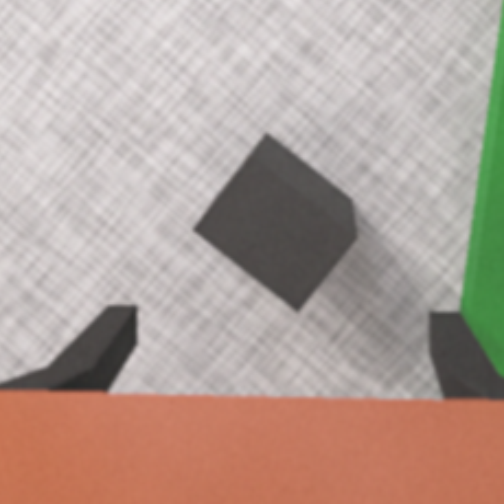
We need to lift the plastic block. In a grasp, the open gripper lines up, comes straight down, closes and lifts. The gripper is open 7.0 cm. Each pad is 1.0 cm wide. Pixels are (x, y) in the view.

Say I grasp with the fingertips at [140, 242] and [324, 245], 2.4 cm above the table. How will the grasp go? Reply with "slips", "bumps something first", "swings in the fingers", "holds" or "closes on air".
bumps something first
